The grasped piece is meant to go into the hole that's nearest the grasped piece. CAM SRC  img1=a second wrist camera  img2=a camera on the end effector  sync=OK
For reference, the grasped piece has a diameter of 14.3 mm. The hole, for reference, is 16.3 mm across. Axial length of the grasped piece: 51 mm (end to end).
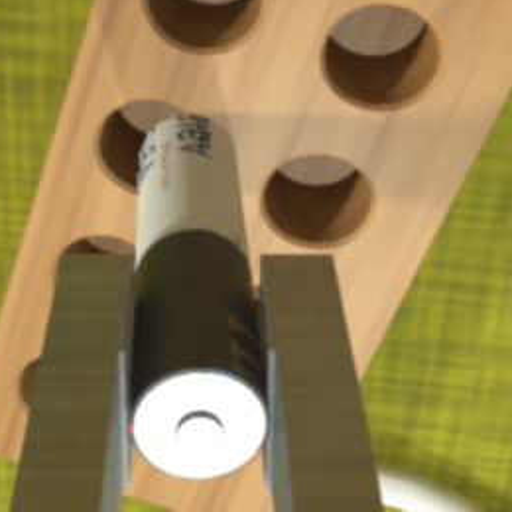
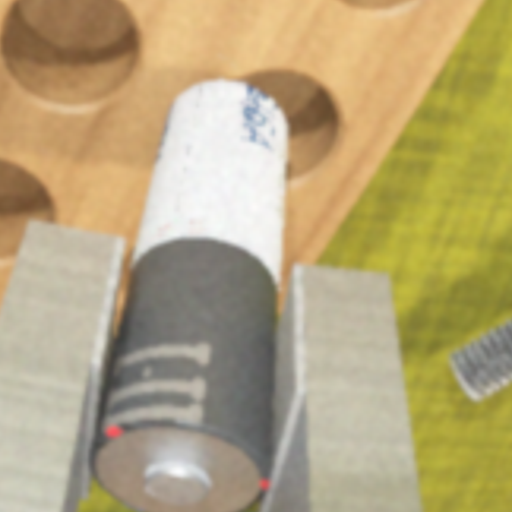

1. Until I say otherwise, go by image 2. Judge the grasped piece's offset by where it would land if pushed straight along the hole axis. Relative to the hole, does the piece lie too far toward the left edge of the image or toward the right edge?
It lies too far toward the left edge.

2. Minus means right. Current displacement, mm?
5 mm

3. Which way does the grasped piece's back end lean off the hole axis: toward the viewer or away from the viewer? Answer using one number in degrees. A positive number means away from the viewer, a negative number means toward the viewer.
1

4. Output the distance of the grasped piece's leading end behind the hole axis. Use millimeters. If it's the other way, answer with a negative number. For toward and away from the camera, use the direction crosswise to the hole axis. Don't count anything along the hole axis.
-2

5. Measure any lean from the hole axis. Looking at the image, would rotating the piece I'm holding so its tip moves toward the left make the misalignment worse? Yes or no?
No

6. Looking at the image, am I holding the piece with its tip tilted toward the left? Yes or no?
No
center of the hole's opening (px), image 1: (150, 149)
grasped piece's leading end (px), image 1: (188, 156)
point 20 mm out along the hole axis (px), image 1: (129, 237)
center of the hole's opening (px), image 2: (272, 132)
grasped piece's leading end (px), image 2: (226, 130)
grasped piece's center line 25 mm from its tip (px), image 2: (205, 272)
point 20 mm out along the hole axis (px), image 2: (291, 233)
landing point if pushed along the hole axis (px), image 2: (225, 126)
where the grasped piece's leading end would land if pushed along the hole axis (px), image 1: (188, 152)

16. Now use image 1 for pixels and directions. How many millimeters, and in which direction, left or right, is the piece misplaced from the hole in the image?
6 mm, right

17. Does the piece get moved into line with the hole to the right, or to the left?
left
